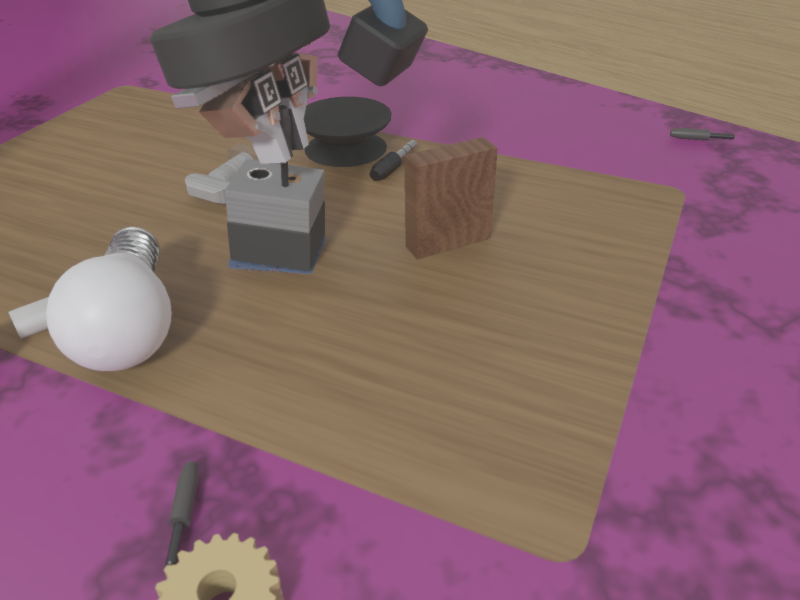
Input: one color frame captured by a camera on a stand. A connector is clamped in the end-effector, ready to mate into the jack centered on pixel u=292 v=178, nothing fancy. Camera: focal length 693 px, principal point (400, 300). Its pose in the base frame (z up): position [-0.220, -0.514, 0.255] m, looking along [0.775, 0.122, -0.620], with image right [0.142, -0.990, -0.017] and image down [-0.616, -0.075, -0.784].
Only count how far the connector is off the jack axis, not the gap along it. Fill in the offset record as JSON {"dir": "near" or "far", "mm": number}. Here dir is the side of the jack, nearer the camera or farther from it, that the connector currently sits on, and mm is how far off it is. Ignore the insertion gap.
{"dir": "near", "mm": 9}
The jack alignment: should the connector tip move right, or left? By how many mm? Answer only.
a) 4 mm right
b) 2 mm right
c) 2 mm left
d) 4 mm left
a
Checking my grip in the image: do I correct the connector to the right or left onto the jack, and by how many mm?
Right, 4 mm
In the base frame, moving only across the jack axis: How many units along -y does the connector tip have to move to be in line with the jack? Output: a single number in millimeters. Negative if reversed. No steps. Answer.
1
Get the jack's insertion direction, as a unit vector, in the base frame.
[0.00, 0.09, -1.00]
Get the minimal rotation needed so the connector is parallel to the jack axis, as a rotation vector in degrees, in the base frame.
[0, 0, 0]
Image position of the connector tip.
(285, 186)
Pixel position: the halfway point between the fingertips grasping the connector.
(285, 153)
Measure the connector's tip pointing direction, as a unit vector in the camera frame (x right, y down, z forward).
[-0.07, 0.77, 0.63]
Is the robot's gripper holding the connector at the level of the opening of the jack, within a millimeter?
yes
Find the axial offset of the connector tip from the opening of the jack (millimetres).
0 mm
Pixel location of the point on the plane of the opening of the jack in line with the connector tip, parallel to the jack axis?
(285, 186)
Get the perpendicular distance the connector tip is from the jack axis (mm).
9 mm
